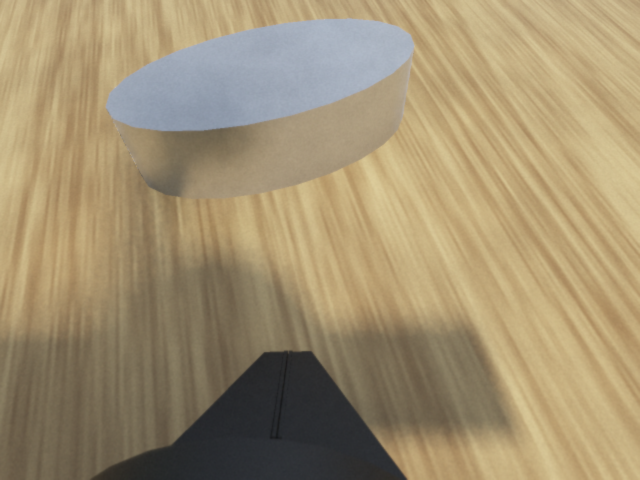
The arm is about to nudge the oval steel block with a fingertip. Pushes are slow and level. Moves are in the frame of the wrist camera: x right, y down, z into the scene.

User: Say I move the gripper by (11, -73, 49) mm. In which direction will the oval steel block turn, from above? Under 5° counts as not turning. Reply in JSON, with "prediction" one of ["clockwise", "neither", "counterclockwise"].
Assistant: {"prediction": "counterclockwise"}

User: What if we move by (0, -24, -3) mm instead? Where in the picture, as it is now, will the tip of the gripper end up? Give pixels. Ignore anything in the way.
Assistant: (287, 261)

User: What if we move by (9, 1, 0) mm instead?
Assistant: (325, 362)

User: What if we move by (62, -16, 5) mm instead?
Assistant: (531, 291)

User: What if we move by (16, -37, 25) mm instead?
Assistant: (346, 212)
